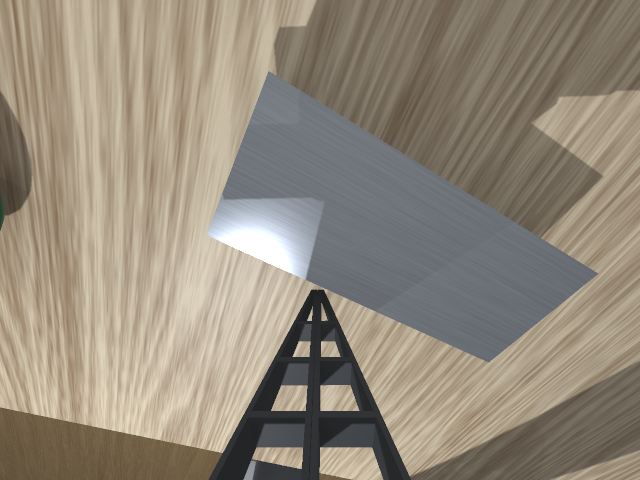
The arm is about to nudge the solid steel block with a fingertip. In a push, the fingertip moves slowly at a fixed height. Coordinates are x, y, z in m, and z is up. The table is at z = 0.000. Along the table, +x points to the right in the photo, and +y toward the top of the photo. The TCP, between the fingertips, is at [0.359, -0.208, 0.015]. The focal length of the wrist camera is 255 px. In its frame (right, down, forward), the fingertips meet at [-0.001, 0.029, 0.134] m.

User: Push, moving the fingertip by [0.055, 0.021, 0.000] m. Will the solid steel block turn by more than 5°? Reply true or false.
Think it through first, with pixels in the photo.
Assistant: The push goes from [317, 295] to [431, 261].
In the photo, it goes mostly right.
The center of mass is at [395, 234]. Projected to the push's height, it's at [393, 230].
The push's line passes below the center of mass.
Pushing right, below the center of mass, turns it counterclockwise.
Answer: true

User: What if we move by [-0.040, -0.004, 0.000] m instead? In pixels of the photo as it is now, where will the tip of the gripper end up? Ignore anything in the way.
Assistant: [243, 300]

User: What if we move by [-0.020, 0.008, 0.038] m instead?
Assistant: [262, 341]

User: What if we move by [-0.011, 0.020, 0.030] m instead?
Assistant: [287, 304]
